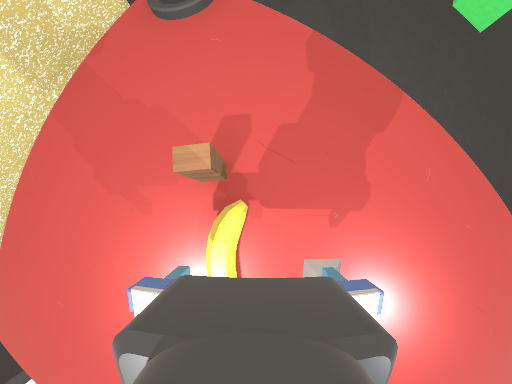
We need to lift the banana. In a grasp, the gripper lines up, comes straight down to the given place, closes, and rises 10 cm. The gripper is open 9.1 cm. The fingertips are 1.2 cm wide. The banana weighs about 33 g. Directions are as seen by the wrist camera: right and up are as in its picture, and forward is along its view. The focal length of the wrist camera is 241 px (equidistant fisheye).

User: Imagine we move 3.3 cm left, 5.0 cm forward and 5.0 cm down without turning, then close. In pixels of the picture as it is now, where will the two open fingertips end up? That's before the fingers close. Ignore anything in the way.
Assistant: (174, 302) and (269, 307)

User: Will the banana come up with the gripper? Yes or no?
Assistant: No
